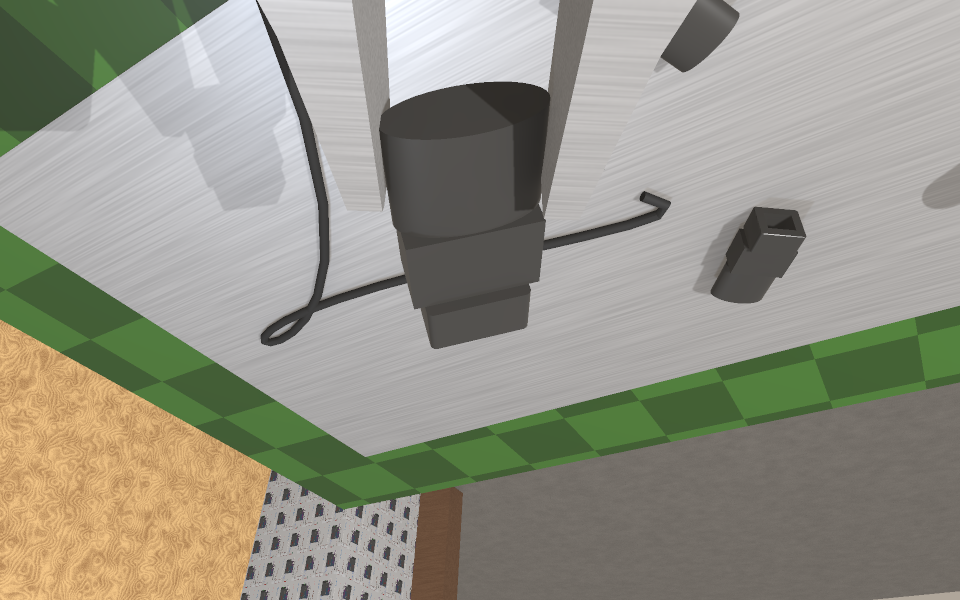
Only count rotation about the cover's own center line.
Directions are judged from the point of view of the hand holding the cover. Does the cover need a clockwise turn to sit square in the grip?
Yes
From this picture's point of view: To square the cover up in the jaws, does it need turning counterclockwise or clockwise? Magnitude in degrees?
Clockwise, 16 deg
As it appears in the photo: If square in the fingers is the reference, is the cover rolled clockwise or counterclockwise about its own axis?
Counterclockwise
